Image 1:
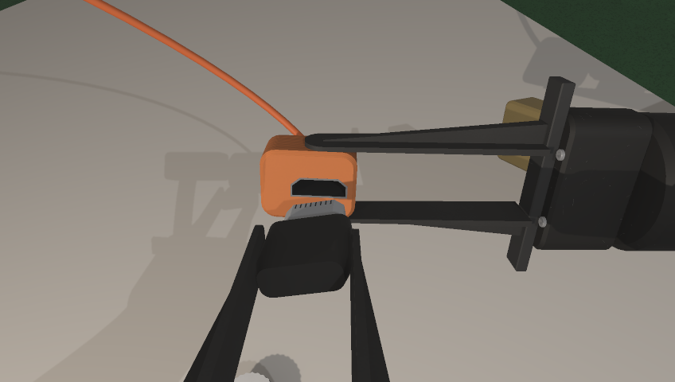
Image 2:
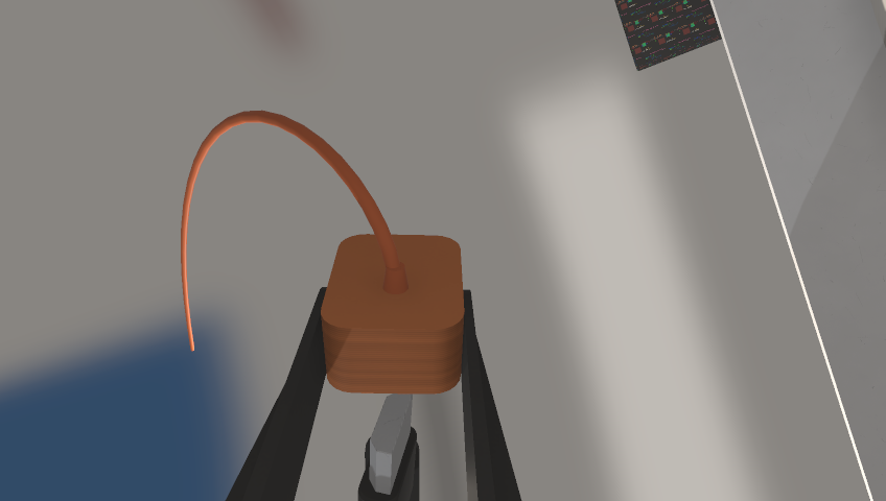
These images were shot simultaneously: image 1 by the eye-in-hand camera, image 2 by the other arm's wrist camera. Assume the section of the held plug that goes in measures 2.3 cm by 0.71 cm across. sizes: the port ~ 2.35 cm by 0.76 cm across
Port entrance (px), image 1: (318, 188)
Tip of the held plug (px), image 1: (315, 210)
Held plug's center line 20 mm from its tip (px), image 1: (310, 234)
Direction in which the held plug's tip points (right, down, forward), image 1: [0.05, -0.39, 0.92]
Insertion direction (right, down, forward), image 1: [0.01, -0.44, 0.90]
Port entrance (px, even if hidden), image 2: (396, 353)
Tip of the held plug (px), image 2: (390, 419)
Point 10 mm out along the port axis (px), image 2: (397, 382)
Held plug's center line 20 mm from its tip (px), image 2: (388, 465)
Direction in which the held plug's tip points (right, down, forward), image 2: [0.08, -0.84, -0.54]
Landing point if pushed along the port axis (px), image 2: (389, 352)
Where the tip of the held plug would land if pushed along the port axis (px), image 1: (318, 183)

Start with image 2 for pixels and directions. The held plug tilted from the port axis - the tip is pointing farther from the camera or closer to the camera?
Closer

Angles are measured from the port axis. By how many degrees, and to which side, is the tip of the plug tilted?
3° to the right

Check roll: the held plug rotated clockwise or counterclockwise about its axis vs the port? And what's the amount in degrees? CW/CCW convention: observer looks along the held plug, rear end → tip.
12 degrees counterclockwise
